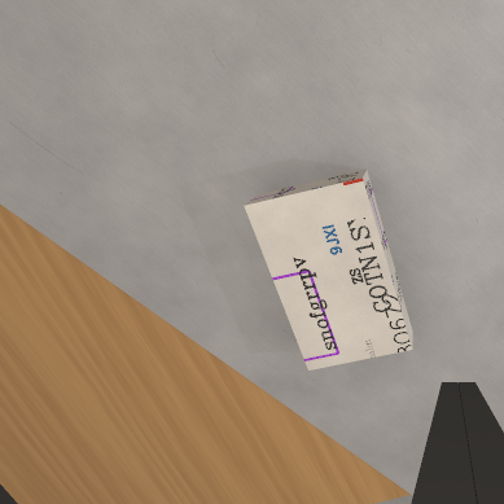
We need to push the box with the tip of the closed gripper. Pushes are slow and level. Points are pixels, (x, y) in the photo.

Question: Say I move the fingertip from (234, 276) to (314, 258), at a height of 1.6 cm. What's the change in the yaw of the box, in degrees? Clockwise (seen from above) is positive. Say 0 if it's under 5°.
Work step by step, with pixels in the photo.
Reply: In the photo, it goes mostly right.
The center of mass is at (336, 274).
The push's line passes above the center of mass.
Pushing right, above the center of mass, turns it clockwise.
Answer: 19
